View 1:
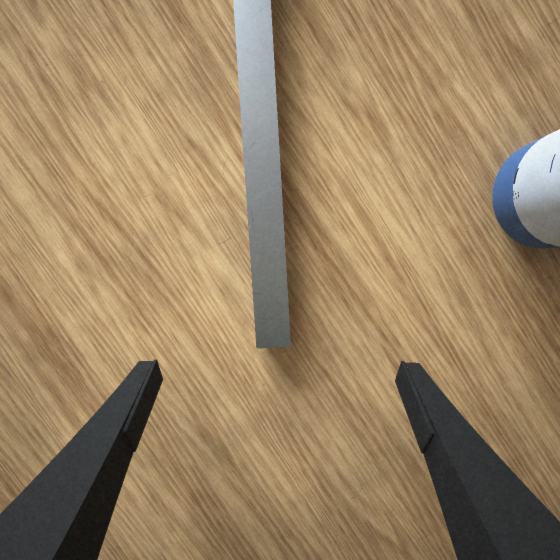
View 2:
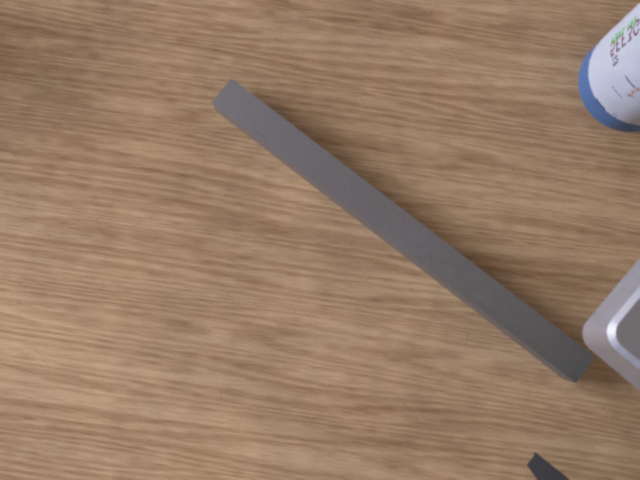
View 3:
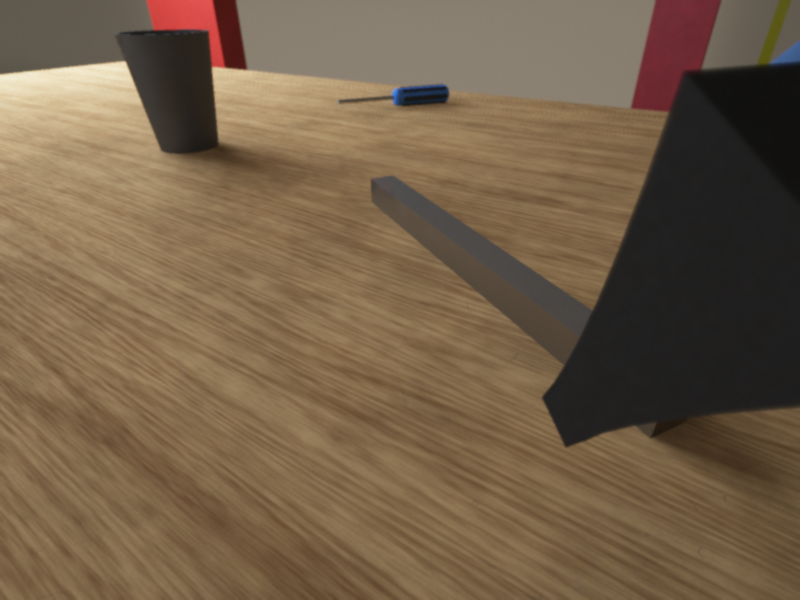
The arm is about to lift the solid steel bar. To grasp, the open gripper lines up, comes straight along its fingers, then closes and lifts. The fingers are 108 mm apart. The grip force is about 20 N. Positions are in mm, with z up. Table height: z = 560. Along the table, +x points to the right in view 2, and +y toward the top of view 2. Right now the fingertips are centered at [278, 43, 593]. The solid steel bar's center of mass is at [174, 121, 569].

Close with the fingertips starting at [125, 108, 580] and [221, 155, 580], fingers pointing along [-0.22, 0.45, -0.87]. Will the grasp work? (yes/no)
no
